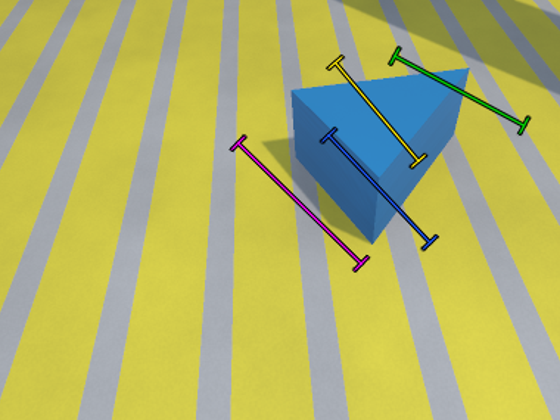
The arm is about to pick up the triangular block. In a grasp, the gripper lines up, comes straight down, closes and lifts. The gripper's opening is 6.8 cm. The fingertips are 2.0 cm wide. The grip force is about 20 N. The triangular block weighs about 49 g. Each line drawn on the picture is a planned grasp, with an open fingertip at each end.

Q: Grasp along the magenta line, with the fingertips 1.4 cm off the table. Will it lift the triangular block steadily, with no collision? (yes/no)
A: no
